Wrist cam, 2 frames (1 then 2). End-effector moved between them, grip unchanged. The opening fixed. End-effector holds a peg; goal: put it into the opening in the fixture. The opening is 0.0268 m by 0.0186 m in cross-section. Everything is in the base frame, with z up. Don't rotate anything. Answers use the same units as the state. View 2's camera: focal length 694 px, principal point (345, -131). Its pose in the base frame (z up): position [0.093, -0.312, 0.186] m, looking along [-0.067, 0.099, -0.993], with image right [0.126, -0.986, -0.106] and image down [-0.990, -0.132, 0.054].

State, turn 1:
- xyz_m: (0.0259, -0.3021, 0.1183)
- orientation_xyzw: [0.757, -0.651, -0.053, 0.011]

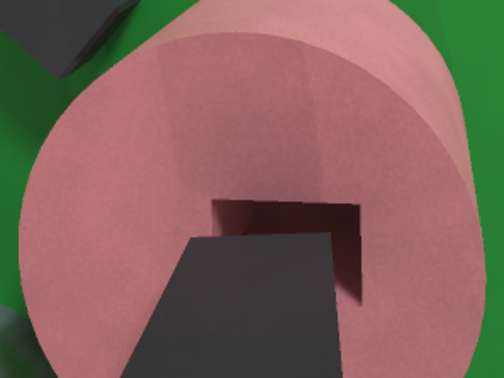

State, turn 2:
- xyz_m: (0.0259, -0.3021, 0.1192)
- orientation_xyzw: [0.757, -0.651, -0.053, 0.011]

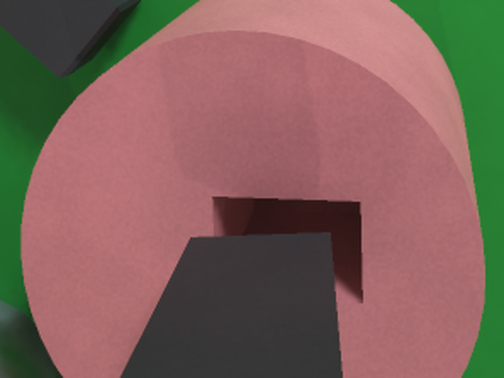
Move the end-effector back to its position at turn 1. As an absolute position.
(0.0259, -0.3021, 0.1183)
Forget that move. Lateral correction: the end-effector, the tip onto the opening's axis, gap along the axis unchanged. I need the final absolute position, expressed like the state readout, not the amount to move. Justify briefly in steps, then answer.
Now at (0.0259, -0.3021, 0.1192)
Move by (0.0015, -0.0028, 0.0000)
x: 0.0259 + 0.0015 = 0.0274
y: -0.3021 - 0.0028 = -0.3049
z: 0.1192 + 0.0000 = 0.1192
So: (0.0274, -0.3049, 0.1192)
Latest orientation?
[0.757, -0.651, -0.053, 0.011]
